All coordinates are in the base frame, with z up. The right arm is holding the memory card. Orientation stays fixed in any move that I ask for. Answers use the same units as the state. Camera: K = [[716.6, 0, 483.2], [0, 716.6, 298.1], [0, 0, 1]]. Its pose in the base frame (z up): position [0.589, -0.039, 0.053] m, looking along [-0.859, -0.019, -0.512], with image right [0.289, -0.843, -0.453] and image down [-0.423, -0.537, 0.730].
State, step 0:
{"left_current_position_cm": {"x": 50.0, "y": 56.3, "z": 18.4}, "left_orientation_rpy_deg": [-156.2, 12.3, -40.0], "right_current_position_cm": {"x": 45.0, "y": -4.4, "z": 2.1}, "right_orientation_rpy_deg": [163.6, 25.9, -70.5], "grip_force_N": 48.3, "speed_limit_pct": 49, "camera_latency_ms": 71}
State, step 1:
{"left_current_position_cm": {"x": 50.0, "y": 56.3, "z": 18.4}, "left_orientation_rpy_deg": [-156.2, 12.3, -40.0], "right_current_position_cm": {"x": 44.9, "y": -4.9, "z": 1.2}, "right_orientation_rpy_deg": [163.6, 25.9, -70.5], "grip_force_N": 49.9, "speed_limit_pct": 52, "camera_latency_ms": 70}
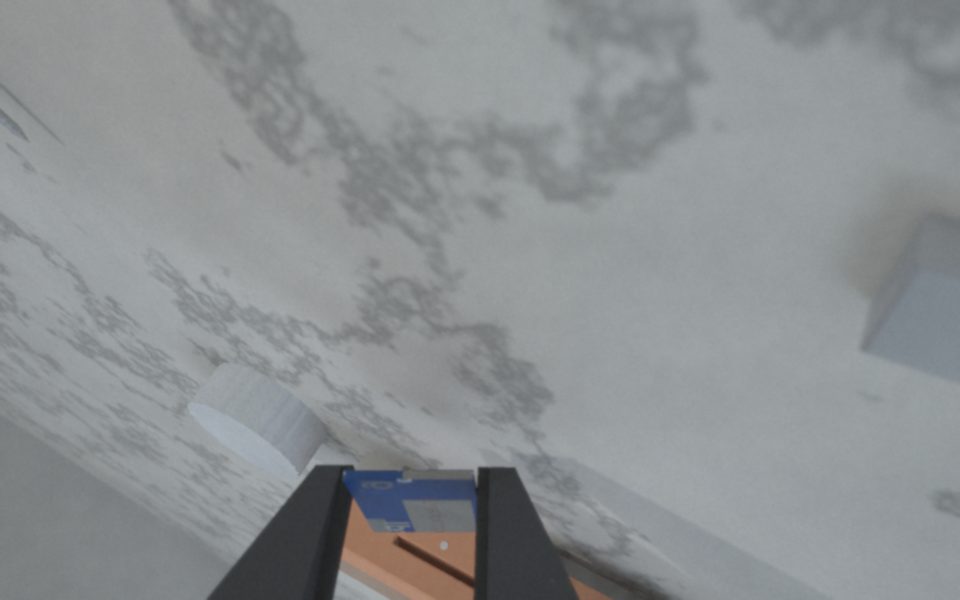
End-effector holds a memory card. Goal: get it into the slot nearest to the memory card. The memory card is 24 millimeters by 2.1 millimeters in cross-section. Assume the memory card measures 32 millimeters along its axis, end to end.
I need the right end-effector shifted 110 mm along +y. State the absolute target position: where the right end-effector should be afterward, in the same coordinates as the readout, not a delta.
{"x": 44.9, "y": 6.1, "z": 1.2}
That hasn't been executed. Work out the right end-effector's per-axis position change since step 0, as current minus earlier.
{"x": -0.1, "y": -0.5, "z": -0.9}
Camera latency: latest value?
70 ms
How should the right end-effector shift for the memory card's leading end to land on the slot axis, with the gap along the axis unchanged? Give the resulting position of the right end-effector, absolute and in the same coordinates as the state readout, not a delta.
{"x": 44.9, "y": -5.1, "z": 1.0}
